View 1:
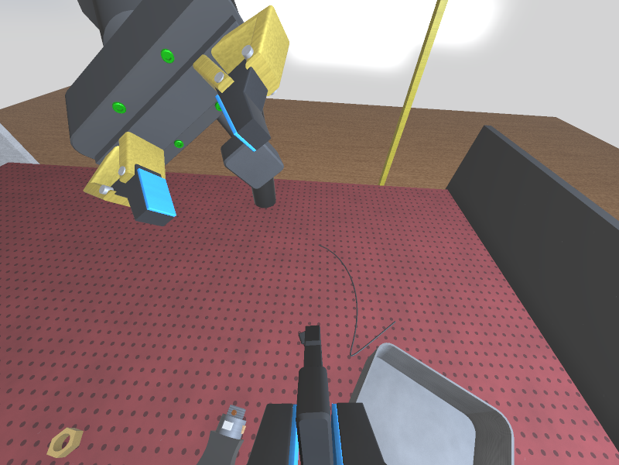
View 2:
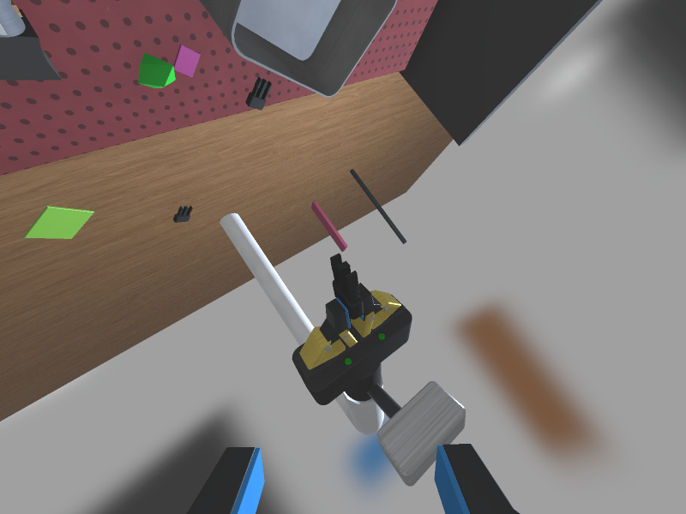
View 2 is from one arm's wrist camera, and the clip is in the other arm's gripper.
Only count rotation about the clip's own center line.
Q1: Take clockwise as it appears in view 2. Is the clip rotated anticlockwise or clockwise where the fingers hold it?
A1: clockwise
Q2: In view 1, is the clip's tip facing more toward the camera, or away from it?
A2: away
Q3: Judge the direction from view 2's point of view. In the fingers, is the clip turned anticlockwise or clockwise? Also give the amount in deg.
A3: 3 degrees clockwise
